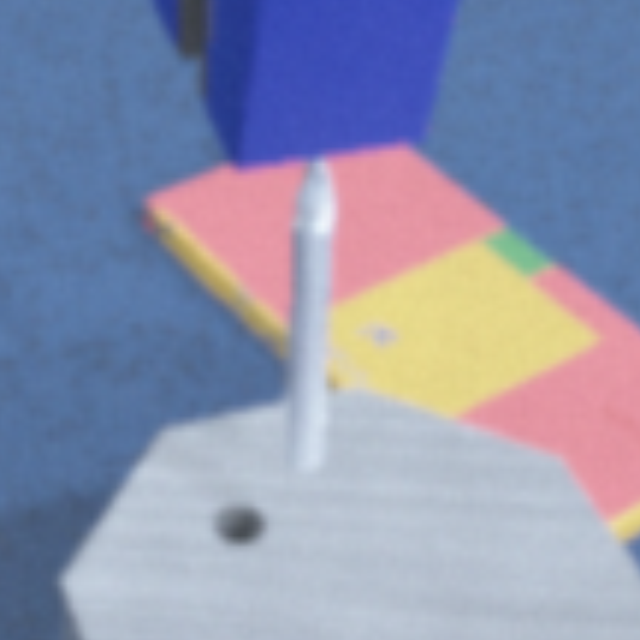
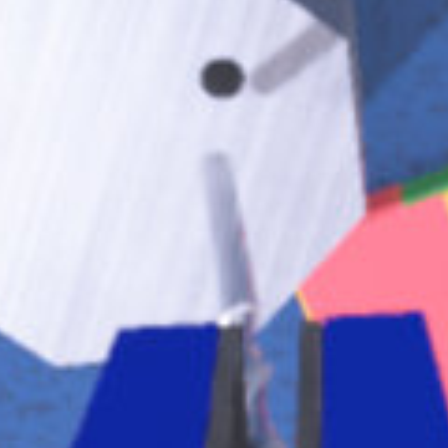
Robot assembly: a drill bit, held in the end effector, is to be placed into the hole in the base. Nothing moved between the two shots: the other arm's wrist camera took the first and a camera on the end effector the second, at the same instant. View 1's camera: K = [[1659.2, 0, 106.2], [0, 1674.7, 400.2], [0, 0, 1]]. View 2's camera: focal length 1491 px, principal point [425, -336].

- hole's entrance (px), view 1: [239, 524]
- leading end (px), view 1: [303, 462]
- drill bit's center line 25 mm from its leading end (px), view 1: [313, 201]
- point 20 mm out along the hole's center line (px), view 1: [254, 358]
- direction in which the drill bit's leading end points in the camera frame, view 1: [0.04, 0.81, 0.58]
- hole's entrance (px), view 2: [222, 78]
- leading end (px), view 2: [215, 164]
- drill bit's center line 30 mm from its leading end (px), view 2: [251, 378]
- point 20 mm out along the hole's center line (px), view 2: [204, 196]
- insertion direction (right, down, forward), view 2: [-0.06, -0.24, 0.97]
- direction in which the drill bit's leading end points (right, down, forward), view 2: [-0.23, -0.23, 0.95]
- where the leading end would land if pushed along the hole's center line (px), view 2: [220, 124]
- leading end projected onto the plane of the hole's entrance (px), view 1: [295, 517]
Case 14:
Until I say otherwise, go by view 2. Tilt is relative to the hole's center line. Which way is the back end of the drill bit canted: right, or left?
It's canted right.
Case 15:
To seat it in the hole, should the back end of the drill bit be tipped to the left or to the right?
left
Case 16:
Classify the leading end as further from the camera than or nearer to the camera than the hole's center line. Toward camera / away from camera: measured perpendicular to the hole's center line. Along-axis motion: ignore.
further
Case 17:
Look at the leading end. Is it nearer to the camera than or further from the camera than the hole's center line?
further
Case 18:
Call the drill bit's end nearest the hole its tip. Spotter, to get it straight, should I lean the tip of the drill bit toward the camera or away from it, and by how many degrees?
Toward the camera, 2°
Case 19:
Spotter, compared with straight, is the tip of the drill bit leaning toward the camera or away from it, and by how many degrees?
Away from the camera, 2°
